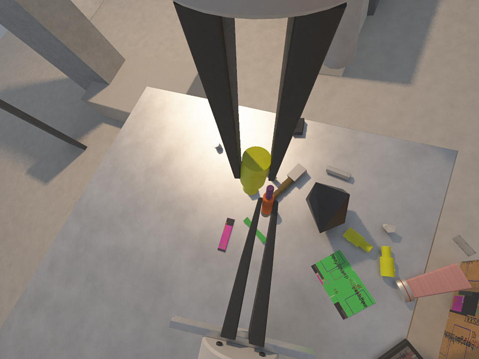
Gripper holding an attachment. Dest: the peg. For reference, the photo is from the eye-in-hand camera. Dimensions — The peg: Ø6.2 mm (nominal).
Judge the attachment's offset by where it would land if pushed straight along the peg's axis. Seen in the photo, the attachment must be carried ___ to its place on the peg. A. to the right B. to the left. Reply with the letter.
A
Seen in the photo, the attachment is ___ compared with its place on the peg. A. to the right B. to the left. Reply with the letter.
B
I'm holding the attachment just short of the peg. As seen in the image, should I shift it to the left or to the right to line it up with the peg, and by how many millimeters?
To the right, 15 mm
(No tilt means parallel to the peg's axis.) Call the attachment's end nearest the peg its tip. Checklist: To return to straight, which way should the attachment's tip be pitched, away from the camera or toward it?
The tip should be pitched 5° away from the camera.
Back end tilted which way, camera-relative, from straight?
Away from the camera.
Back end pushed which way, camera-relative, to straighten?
Toward the camera.
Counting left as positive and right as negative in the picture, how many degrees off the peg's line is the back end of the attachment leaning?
-5°
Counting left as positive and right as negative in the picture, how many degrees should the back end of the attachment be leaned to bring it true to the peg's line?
5°
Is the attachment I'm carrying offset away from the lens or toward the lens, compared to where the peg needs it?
It's offset toward the lens.
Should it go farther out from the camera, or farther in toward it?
Farther out from the camera, 4 mm.
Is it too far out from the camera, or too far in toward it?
Too far in toward the camera, 4 mm.
